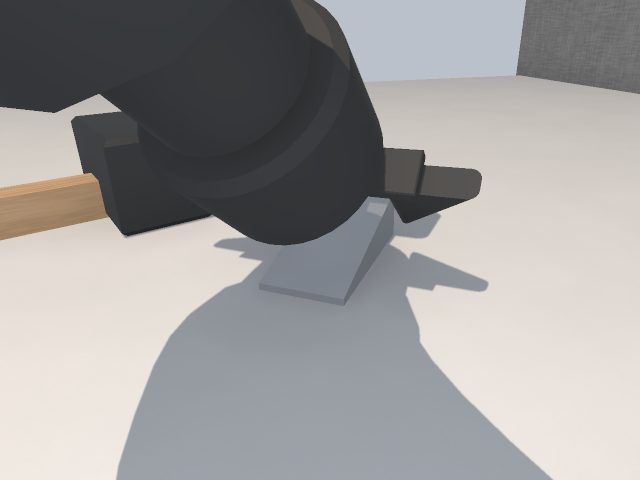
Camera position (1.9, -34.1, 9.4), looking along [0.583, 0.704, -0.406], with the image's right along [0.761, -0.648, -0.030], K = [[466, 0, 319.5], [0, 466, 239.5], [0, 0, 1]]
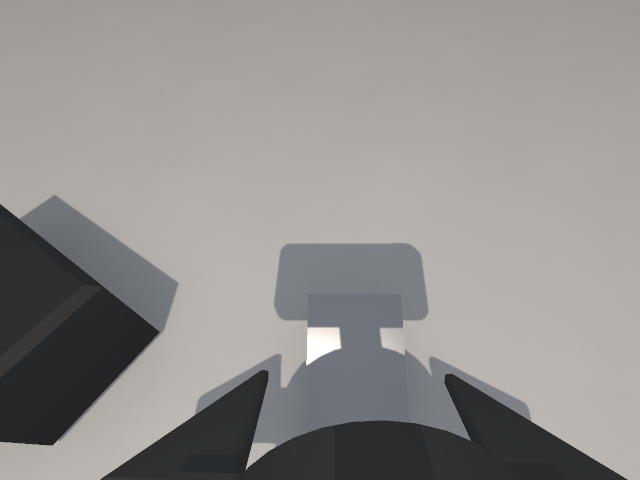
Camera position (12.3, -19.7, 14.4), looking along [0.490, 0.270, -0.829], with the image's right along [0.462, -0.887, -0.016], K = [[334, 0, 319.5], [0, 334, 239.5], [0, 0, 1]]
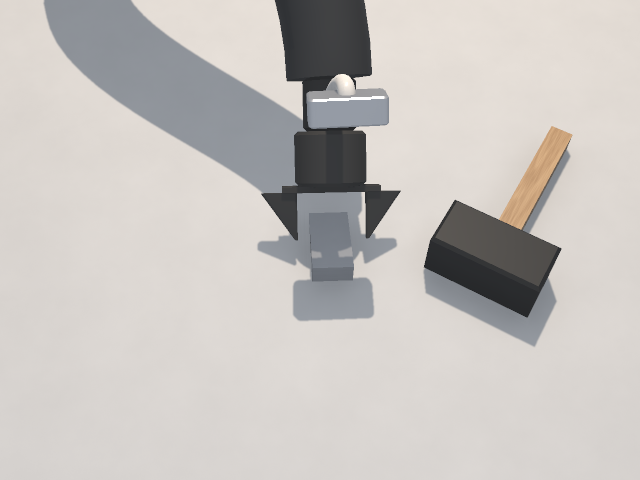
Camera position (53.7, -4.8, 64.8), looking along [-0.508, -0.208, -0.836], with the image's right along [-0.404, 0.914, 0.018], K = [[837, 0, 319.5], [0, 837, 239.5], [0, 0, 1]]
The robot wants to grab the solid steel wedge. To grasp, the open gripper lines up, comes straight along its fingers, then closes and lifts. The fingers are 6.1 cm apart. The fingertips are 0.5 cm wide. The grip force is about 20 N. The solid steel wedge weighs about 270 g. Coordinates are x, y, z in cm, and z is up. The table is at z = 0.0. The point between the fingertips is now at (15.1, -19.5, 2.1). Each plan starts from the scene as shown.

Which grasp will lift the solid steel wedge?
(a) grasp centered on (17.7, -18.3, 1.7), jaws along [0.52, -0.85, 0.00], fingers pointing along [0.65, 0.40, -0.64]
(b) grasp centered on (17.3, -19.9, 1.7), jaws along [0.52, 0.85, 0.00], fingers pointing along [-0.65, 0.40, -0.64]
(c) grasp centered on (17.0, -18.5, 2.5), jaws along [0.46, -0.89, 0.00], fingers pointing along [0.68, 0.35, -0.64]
(a)

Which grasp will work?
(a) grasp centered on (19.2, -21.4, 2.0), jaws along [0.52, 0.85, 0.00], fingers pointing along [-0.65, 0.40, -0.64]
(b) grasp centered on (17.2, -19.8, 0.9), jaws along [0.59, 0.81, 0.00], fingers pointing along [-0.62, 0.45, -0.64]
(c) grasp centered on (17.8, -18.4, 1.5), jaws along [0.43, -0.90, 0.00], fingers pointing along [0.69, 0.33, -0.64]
(c)

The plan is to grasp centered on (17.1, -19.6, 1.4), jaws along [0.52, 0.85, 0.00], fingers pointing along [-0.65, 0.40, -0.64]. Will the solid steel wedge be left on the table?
Yes.

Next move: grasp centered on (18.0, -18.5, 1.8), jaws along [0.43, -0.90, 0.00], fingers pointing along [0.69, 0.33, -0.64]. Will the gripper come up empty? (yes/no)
no

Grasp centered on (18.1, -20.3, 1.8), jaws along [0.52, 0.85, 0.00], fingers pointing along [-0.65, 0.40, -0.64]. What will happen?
It slips out as the fingers close.

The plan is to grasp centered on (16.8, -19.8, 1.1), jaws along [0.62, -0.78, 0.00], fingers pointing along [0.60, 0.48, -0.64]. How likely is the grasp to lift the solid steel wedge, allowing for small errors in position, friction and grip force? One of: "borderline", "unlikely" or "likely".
borderline

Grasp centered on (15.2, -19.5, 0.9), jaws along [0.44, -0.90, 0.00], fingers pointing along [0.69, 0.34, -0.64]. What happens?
It's held firmly, and lifts cleanly.

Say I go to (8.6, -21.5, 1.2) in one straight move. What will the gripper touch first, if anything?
Nothing

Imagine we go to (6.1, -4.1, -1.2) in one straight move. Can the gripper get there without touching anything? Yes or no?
No

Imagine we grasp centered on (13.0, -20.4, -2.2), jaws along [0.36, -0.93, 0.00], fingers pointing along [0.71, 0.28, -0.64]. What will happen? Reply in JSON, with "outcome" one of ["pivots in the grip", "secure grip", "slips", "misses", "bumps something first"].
{"outcome": "bumps something first"}

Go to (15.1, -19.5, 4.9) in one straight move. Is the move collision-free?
Yes.
